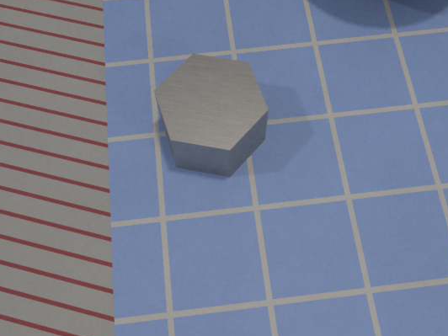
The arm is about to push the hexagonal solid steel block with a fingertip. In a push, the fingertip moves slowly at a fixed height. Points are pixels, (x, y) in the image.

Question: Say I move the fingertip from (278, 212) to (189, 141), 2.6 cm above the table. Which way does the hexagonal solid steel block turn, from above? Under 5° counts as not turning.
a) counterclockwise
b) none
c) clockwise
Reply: c

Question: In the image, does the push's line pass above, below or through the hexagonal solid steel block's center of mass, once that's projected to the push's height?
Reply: Below it
